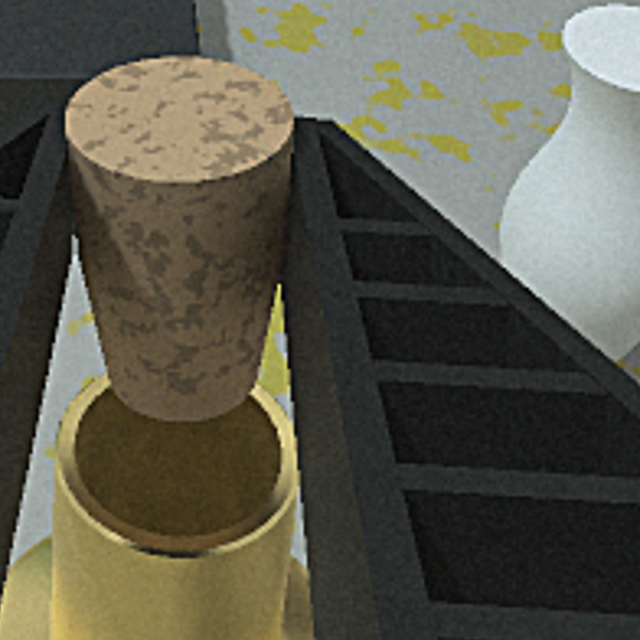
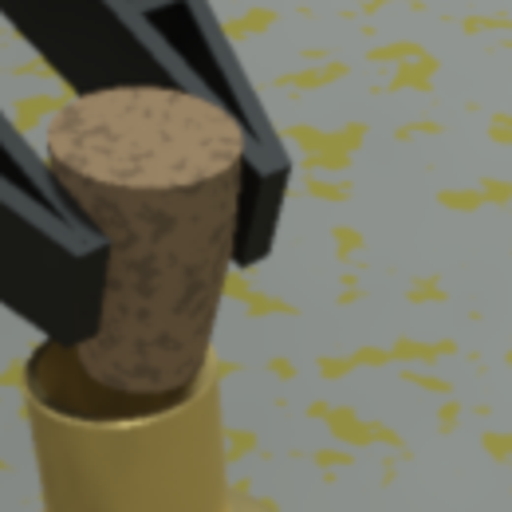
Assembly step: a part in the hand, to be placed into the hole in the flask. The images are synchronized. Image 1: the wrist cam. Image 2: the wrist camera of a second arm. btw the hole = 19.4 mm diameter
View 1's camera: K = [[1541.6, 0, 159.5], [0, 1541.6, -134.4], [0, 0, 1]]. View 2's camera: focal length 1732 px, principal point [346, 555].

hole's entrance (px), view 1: [178, 447]
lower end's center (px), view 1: [183, 367]
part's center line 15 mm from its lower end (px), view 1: [180, 236]
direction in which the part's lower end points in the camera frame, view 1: [0.02, 0.92, 0.40]
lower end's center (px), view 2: [142, 353]
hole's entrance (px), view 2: [119, 365]
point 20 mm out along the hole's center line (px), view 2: [100, 216]
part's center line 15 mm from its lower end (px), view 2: [144, 242]
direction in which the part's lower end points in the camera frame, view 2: [-0.09, 0.73, 0.68]
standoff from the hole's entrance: 4.5 mm
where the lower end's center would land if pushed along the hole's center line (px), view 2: [146, 386]
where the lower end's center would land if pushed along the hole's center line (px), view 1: [180, 401]
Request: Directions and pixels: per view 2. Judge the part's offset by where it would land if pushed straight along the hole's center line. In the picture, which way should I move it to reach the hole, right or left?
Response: left
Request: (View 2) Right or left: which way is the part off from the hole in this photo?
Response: It's off to the right.
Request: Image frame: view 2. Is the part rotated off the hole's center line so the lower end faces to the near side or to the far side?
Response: far side
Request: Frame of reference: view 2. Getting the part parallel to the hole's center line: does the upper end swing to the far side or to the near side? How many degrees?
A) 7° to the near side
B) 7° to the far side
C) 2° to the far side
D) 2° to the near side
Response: C
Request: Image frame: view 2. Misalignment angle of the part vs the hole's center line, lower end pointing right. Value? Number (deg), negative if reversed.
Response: -6
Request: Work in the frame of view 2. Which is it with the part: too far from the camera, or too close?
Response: Too close to the camera, 4.7 mm.
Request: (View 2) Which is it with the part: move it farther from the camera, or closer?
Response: Move it farther from the camera, 4.7 mm.
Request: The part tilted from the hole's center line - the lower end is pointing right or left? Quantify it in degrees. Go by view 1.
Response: 4° right
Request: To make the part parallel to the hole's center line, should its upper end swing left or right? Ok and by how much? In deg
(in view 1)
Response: 4° right
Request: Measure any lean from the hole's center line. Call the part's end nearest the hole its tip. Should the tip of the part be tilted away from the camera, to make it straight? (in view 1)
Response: Yes
